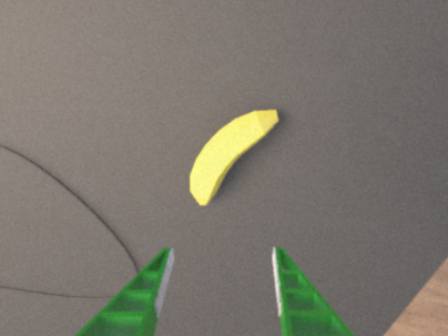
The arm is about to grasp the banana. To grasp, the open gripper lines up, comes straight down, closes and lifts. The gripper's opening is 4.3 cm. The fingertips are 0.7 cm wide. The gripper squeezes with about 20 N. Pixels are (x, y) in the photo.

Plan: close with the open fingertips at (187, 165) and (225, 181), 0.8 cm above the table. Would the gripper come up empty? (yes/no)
no
